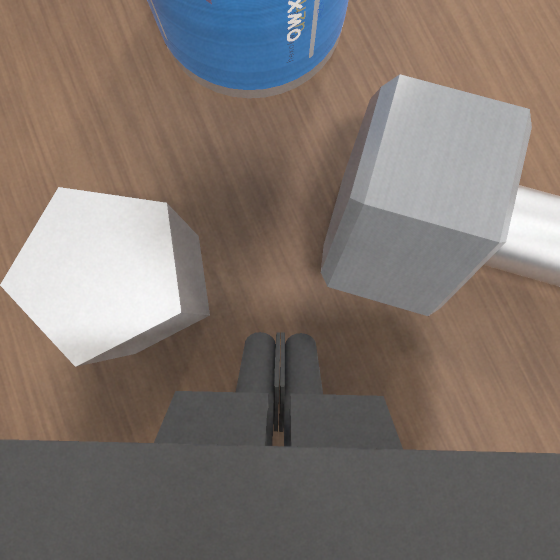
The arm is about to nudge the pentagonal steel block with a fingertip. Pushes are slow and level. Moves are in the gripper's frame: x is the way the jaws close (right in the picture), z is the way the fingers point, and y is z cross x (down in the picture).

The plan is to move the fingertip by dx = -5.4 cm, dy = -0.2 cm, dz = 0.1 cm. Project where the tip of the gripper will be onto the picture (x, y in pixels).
(110, 341)

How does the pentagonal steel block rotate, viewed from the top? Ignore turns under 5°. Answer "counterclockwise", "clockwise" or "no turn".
clockwise
